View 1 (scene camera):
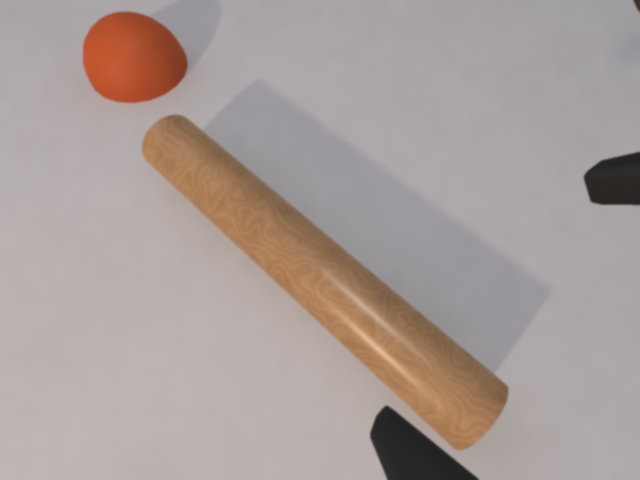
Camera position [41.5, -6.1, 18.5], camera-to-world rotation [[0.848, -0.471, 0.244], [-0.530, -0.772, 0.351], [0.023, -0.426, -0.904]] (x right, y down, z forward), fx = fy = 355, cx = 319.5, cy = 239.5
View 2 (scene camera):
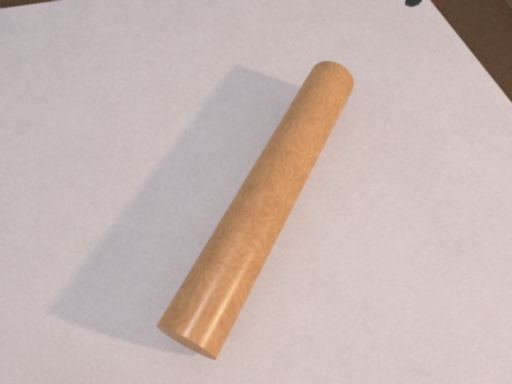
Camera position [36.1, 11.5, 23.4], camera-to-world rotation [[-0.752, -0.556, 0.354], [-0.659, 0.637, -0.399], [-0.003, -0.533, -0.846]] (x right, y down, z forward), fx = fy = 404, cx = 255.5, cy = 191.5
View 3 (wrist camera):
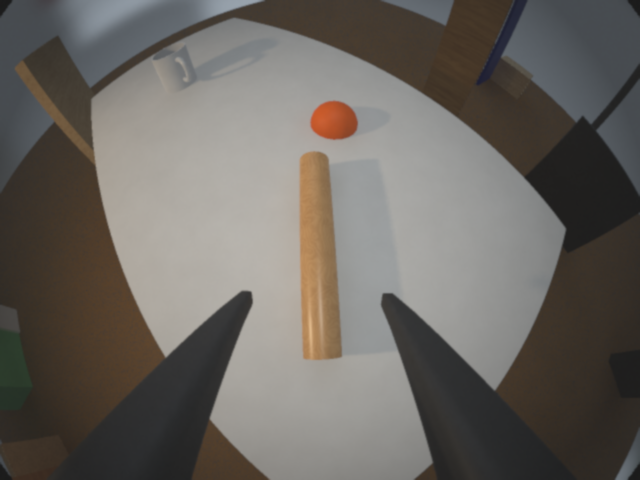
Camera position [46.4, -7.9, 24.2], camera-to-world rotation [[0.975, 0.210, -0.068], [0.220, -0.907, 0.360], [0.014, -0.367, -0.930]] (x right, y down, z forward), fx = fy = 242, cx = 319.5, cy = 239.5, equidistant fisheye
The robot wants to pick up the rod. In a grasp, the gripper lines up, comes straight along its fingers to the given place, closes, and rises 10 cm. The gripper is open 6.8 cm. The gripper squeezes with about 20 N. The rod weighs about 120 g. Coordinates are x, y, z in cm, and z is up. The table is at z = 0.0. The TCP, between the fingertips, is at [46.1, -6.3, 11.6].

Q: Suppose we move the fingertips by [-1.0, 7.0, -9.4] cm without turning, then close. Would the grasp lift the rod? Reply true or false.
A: true

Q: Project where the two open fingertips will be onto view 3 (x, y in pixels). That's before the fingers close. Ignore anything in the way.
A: [288, 239] and [357, 240]

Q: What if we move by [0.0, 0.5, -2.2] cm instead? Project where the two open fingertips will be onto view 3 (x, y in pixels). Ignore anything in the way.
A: [263, 295] and [373, 297]

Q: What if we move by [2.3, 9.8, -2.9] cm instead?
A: [330, 183] and [413, 188]

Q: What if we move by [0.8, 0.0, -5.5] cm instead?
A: [281, 310] and [373, 311]

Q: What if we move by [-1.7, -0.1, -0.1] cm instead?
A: [225, 290] and [350, 294]

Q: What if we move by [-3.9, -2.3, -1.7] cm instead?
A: [194, 319] and [301, 328]

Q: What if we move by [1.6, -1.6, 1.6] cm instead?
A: [268, 334] and [417, 332]
